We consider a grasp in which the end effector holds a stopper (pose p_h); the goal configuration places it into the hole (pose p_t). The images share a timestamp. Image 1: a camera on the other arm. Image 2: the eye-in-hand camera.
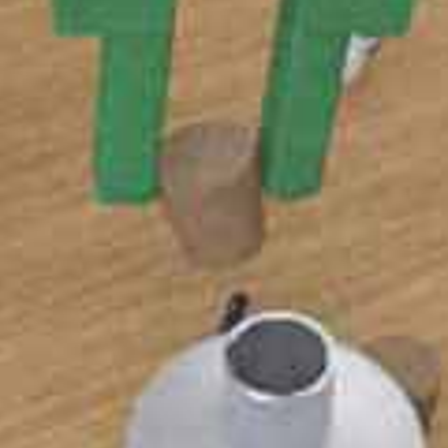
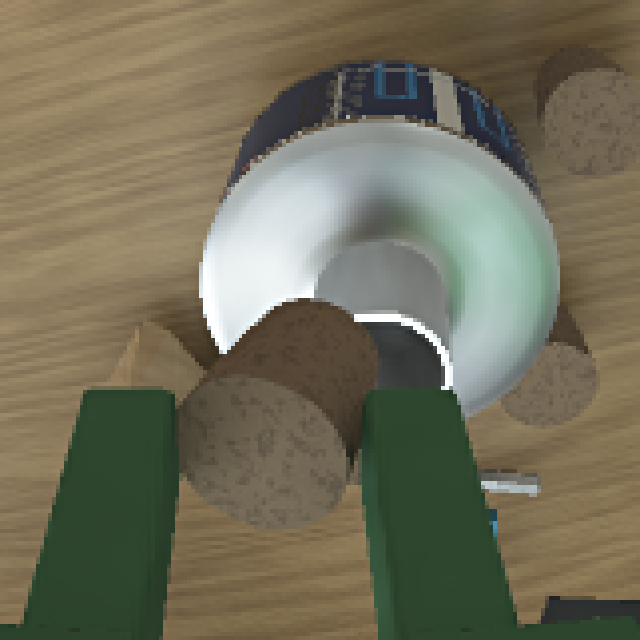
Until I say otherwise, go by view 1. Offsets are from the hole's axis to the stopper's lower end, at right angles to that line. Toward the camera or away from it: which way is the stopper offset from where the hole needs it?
Away

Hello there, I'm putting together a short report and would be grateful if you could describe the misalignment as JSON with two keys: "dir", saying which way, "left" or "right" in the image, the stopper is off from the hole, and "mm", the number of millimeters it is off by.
{"dir": "left", "mm": 13.9}

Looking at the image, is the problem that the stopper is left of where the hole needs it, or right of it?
It's left of it.

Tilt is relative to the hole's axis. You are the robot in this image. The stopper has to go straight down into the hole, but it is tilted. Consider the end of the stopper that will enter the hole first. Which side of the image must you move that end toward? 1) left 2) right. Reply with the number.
1
